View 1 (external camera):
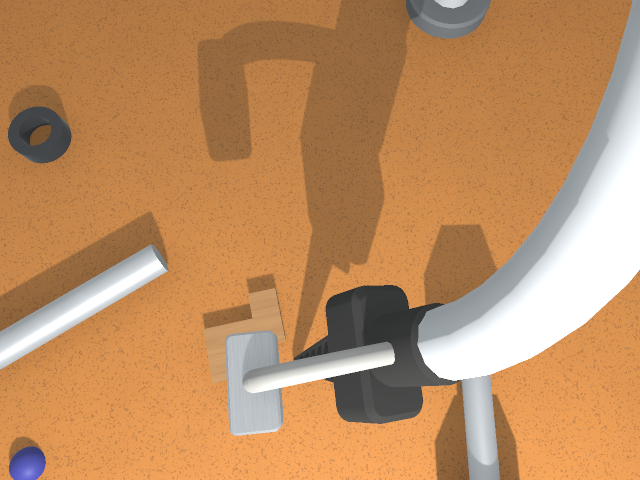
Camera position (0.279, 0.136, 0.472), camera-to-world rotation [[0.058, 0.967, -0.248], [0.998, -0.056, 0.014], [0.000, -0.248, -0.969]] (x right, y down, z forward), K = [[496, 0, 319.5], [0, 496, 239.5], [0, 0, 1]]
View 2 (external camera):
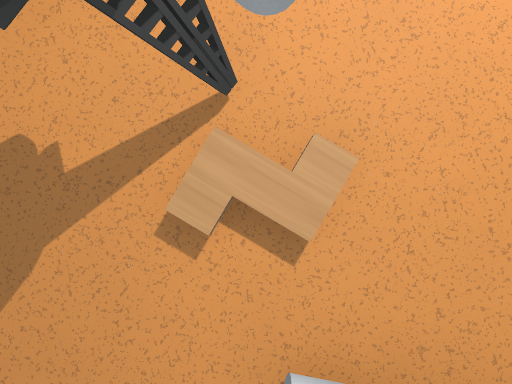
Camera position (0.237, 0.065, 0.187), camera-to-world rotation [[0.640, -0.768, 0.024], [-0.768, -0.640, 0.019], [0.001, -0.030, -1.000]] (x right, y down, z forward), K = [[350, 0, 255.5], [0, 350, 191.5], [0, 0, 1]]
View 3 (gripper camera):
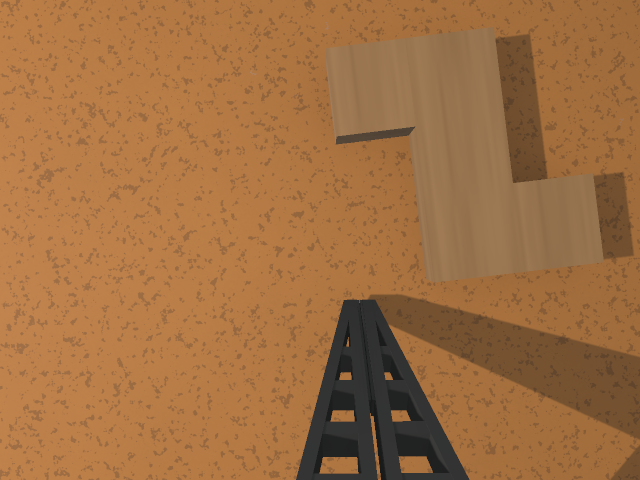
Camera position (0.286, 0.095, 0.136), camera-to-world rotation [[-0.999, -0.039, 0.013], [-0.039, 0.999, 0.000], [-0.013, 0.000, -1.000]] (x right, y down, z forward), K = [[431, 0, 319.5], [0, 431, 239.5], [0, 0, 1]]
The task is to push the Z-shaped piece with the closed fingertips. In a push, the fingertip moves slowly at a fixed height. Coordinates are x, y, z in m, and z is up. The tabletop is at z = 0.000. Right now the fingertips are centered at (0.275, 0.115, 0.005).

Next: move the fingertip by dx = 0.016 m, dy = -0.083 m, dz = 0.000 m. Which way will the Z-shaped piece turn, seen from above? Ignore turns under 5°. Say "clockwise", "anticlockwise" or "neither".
clockwise
